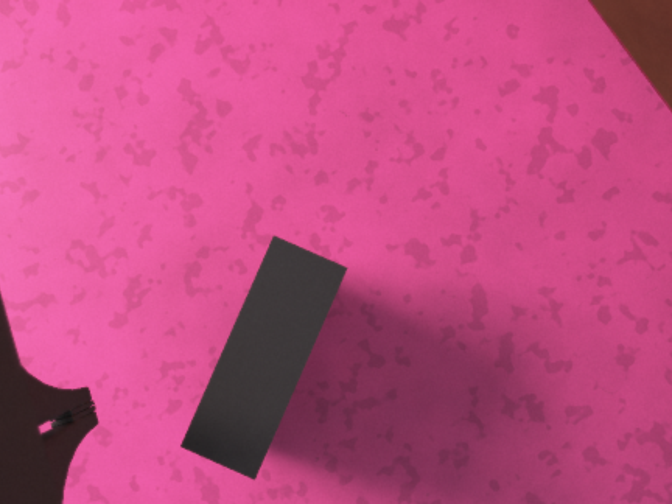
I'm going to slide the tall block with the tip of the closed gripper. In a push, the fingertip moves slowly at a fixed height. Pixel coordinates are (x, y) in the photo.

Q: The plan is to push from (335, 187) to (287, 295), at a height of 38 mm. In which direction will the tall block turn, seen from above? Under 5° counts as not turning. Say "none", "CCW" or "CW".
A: none

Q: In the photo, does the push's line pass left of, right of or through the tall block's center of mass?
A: Through it

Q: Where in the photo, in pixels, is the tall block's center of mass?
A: (262, 353)

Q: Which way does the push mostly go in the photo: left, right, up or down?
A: down
